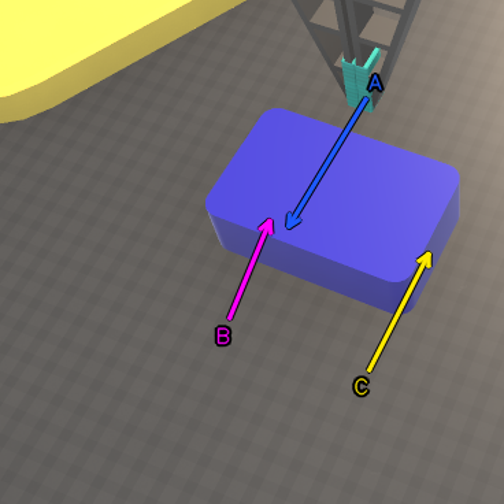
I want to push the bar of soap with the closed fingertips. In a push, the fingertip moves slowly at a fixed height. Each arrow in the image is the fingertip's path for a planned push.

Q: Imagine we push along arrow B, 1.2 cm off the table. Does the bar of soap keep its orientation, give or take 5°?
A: No.
